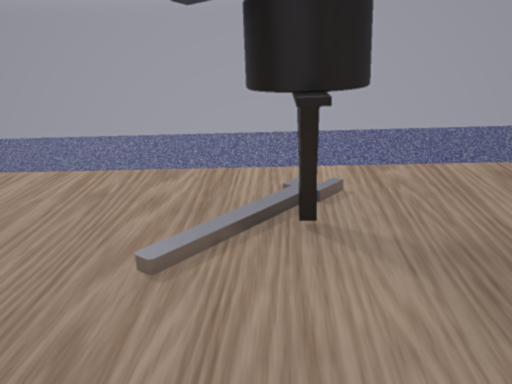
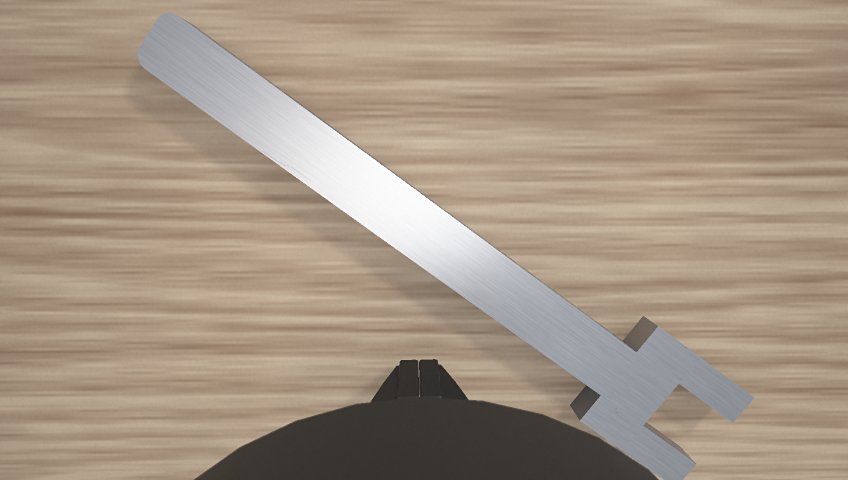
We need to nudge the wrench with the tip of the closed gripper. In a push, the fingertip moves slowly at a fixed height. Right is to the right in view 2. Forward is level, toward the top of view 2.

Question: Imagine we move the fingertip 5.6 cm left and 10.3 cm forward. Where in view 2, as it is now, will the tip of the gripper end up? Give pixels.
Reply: (217, 29)

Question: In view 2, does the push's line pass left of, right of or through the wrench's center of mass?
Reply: Left of it

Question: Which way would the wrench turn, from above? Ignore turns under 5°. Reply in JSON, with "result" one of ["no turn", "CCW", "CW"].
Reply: {"result": "CW"}

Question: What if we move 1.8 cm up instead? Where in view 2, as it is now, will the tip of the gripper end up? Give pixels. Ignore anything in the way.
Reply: (419, 406)
